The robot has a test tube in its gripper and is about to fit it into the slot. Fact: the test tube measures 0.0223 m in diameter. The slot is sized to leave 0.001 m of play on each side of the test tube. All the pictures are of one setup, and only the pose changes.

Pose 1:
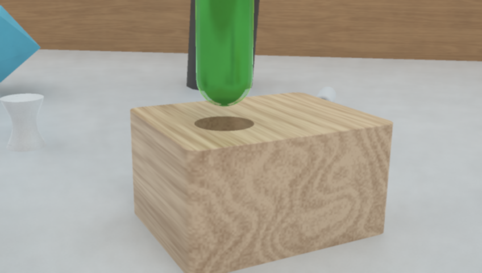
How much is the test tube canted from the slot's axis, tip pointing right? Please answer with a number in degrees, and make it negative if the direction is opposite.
0.0

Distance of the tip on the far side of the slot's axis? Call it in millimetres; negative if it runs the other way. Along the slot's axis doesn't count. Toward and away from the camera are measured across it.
0.0

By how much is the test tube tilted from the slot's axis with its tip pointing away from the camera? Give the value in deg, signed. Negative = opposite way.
0.0
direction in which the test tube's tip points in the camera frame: [-0.01, 0.96, 0.27]
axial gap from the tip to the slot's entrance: 7.4 mm

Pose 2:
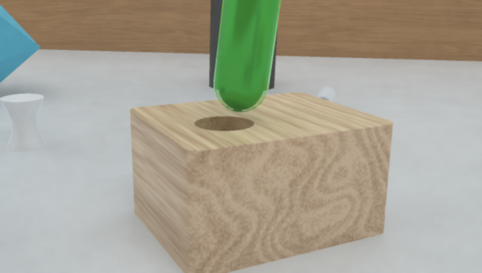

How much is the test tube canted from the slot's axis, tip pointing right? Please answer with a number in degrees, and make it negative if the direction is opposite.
-6.6

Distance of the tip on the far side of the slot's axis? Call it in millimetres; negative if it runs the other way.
3.3

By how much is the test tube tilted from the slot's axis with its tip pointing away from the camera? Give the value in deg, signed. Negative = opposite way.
1.3
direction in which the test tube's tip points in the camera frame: [-0.13, 0.95, 0.29]
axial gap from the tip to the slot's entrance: 4.4 mm
